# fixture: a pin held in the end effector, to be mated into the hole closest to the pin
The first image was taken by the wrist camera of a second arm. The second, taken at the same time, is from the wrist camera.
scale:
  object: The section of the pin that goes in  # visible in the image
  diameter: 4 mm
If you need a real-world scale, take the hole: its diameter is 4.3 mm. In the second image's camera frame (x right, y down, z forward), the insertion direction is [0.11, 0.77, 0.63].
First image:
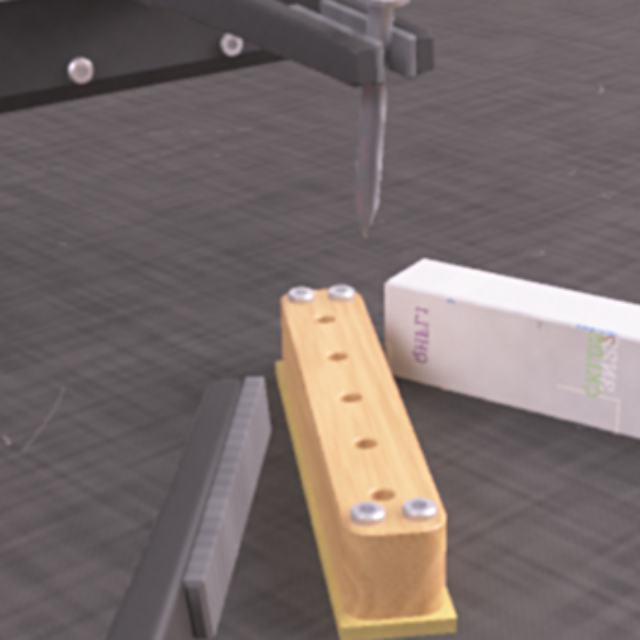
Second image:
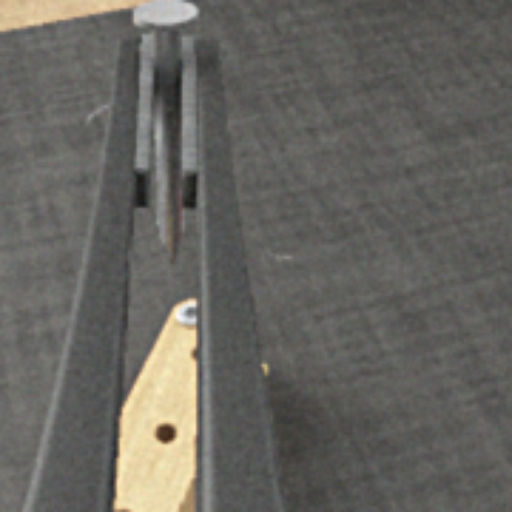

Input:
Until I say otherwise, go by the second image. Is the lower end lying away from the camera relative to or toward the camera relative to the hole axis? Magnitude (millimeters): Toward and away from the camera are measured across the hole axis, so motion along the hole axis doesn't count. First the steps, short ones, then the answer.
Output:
The second image: lower end at (172, 262), hole at (166, 432)
The first image: lower end at (363, 236), hole at (365, 443)
Let g be the gap along the axis, d the offset away from the second image's camera, and s the offset to the right in the second image
s ≈ 2.3 mm
In the second image it looks 26.6 mm out along the axis: 0.57 g + 0.82 d - 0.01 s = 26.6
In the first image it looks 35.0 mm out along the axis: 0.89 g - 0.39 d - 0.23 s = 35.0
Solving: g = 41.5 mm, d = 3.6 mm
So: Away, 3.6 mm
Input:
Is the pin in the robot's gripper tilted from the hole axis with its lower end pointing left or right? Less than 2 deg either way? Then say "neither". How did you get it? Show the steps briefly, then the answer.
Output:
Lower end at (172, 262)
30 mm back along its center line: (168, 91)
If it were straight, that would be at (165, 111)
The difference has a component of 4.3 px right
At about 7.11 px/mm, that's 4.3 / 7.11 = 0.6 mm
Its back end leans asin(0.6 / 30) = 1° that way, so its lower end points left
So: neither
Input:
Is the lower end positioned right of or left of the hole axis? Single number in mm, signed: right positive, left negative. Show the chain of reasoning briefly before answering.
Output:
Lower end at (172, 262), hole at (166, 432)
Gap along the axis ≈ 41.4 mm
Pushed straight in, it lands at (178, 416)
Its miss has a component of 12.3 px right
Scale that way ≈ 5.41 px/mm
Offset = 12.3 / 5.41 = 2.3 mm
So: 2.3
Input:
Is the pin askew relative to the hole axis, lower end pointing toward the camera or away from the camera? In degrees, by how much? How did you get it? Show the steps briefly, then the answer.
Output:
If it were straight, the pin would be seen about 44° from end-on
It's seen about 54° from end-on
Its back end leans 54 - 44 = 10° away from the camera, so its lower end points toward the camera
So: Toward, 10 deg
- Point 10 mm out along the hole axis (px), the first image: (364, 393)
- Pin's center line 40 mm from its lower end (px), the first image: (381, 4)
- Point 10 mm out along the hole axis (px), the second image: (164, 400)
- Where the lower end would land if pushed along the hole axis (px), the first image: (364, 453)
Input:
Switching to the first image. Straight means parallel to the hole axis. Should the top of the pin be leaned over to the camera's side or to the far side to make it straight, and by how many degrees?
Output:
To the far side, 9 degrees.
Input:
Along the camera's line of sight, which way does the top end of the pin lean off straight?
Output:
Toward the camera
